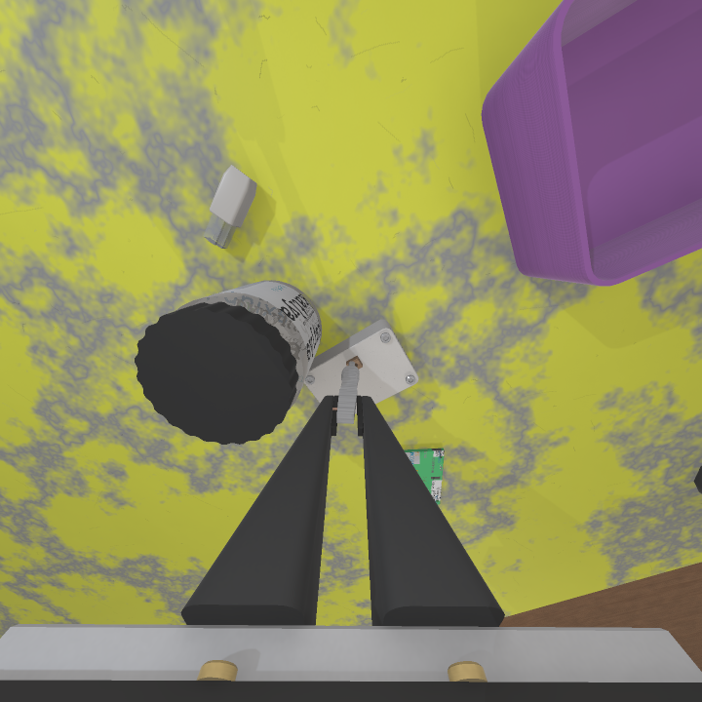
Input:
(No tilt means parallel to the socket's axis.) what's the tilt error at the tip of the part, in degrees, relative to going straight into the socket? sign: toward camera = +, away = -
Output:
-3°
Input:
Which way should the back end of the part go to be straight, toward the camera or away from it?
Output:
Away from the camera, by 3°.
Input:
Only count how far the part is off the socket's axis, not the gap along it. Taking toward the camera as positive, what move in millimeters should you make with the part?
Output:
-2.5 mm
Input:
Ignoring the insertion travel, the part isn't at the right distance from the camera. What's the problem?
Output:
It's too close to the camera.
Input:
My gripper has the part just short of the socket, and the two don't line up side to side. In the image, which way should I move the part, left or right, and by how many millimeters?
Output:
Right, 1.5 mm
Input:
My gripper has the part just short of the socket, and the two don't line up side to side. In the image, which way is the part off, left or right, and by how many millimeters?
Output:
Left, 1.5 mm
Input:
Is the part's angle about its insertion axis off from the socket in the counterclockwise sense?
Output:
No.
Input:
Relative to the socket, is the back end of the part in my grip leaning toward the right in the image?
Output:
No
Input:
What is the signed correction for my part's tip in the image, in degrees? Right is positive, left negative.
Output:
-2°
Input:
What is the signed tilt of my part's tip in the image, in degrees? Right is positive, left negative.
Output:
2°
